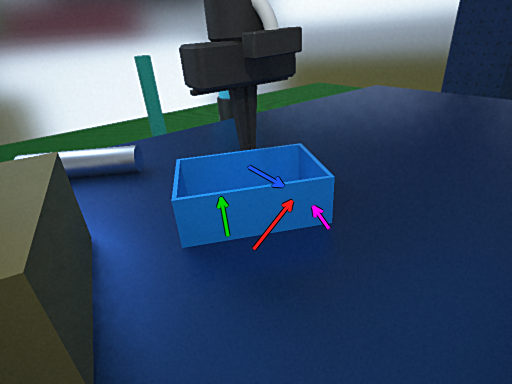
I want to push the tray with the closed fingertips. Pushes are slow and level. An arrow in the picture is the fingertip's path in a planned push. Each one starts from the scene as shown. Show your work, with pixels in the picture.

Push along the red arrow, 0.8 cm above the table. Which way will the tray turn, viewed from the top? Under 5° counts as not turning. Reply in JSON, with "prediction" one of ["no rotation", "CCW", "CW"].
Center of mass: (249, 194)
Path: (254, 248) to (291, 201)
Looking along the push, its line passes 4.1 cm right of the center of mass.
Pushing on the right turns it counterclockwise.
Answer: {"prediction": "CCW"}

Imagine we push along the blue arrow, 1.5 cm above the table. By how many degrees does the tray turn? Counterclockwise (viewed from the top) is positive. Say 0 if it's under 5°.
Center of mass: (249, 194)
Path: (249, 167) to (282, 185)
Looking along the push, its line passes 4.4 cm left of the center of mass.
Pushing on the left turns it clockwise.
Answer: -26
